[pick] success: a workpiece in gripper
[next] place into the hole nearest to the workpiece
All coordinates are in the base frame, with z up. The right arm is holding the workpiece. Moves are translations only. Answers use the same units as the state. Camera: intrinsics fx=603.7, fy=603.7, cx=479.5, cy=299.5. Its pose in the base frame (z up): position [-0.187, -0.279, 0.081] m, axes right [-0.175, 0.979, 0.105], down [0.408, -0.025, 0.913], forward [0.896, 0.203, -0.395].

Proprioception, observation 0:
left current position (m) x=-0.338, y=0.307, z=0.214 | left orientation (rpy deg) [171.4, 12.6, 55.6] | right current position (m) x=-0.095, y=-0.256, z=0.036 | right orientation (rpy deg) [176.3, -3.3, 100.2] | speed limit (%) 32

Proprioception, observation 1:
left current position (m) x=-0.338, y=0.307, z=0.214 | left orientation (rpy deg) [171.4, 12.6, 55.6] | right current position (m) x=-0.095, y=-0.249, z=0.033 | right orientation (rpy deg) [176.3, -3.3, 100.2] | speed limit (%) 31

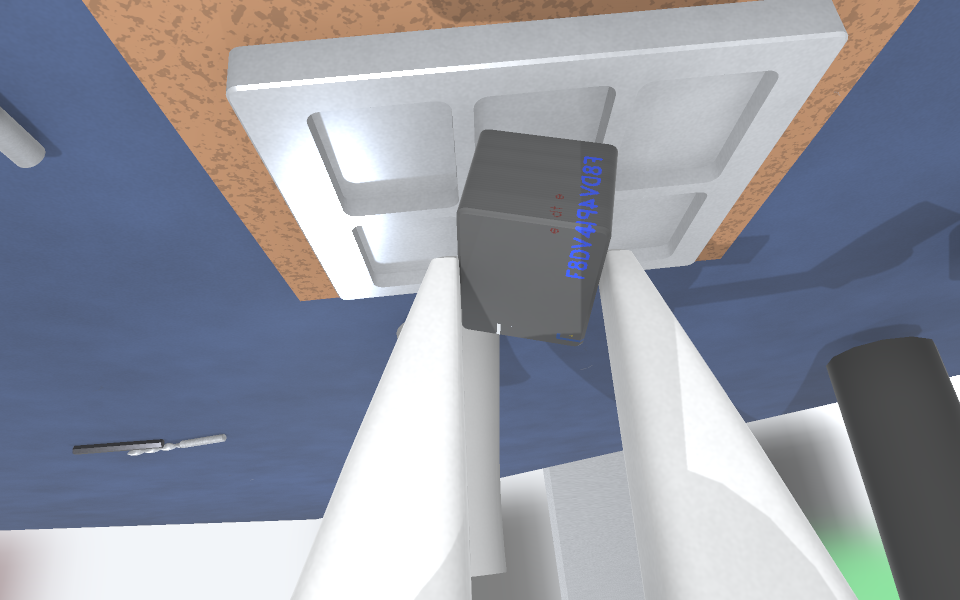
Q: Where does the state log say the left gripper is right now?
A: x=-0.338, y=0.307, z=0.214

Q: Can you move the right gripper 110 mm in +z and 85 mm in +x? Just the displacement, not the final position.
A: x=0.085, y=0.000, z=0.110
